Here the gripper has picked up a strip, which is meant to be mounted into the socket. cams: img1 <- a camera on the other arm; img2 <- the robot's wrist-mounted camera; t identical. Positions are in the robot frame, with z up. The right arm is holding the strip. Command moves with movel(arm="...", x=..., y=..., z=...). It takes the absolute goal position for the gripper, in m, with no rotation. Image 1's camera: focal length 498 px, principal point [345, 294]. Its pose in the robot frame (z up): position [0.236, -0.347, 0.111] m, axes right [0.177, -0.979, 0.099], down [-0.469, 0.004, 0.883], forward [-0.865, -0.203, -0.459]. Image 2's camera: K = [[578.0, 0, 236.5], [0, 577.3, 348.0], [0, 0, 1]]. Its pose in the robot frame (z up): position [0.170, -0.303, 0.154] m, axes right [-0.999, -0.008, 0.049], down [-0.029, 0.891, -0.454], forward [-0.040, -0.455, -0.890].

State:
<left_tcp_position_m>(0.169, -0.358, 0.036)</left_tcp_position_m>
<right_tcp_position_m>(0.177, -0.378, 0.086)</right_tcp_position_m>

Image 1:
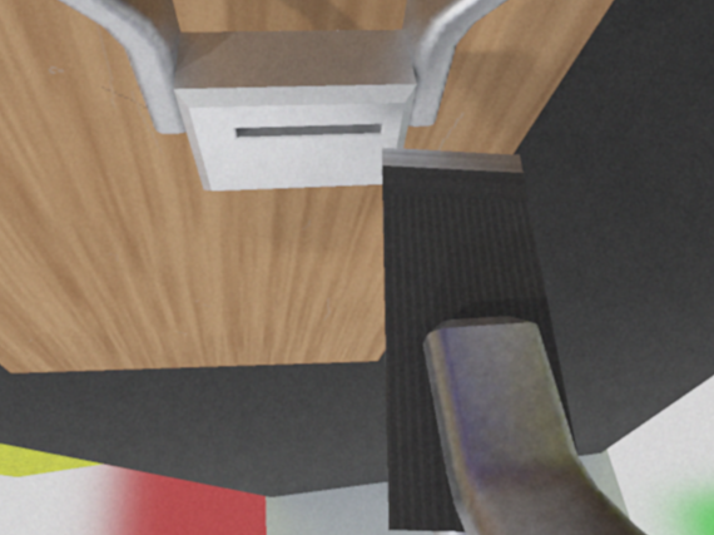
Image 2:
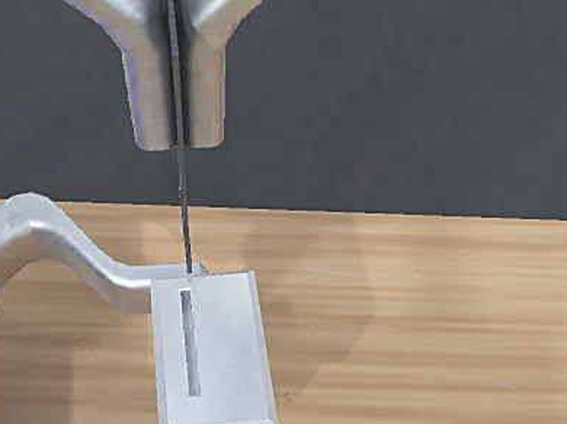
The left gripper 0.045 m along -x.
movel(arm="left", x=0.124, y=-0.358, z=0.036)
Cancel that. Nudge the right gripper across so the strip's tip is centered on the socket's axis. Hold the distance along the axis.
movel(arm="right", x=0.175, y=-0.354, z=0.086)
